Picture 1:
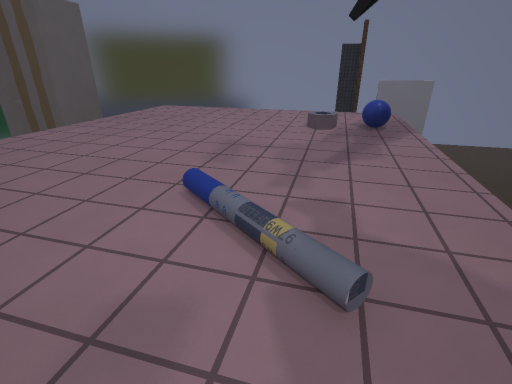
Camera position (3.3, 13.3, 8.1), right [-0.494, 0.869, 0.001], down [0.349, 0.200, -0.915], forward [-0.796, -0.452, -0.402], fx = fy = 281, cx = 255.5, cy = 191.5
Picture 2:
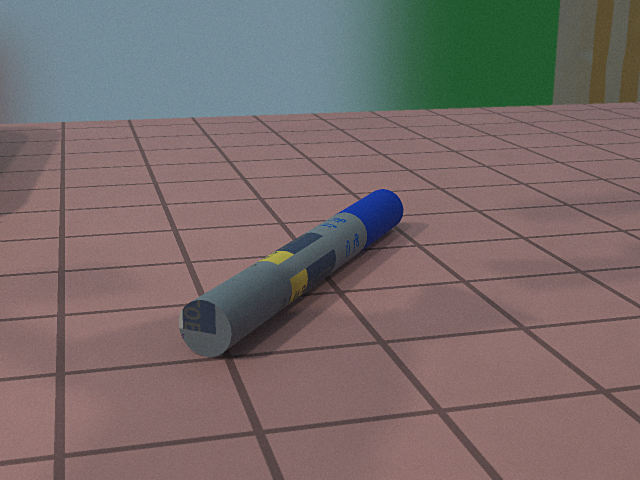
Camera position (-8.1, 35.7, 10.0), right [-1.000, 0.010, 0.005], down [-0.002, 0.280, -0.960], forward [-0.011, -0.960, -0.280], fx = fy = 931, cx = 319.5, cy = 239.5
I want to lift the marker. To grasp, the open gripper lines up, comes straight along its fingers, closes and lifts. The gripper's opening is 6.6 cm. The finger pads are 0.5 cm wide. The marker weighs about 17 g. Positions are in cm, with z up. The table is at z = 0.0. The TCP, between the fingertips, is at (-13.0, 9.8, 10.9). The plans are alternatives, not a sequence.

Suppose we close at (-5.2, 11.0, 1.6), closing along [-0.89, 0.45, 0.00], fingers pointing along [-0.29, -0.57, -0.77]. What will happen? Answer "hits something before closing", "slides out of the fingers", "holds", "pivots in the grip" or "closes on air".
slides out of the fingers

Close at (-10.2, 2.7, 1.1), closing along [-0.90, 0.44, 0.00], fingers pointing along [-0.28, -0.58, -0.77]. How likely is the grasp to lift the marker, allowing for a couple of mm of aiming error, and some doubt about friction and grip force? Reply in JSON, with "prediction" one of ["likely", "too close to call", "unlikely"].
{"prediction": "too close to call"}

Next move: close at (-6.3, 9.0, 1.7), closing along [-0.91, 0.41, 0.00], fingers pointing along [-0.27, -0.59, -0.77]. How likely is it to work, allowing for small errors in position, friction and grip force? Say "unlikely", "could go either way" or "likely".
unlikely

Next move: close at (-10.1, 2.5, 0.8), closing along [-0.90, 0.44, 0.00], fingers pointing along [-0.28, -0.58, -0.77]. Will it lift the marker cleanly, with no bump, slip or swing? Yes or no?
Yes

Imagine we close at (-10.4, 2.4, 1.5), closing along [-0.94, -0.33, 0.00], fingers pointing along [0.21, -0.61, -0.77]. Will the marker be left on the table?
Yes

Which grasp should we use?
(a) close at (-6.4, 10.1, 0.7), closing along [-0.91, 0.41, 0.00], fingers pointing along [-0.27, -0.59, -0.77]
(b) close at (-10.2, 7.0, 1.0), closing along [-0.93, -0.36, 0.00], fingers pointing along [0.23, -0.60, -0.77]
(a)

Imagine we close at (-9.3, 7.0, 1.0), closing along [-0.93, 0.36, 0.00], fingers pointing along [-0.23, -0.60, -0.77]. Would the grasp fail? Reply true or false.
false

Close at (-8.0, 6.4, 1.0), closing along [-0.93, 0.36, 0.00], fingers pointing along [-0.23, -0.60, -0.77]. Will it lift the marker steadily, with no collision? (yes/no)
yes

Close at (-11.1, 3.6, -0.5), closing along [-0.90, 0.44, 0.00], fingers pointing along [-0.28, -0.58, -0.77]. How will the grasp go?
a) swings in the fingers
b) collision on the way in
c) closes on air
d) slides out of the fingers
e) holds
b
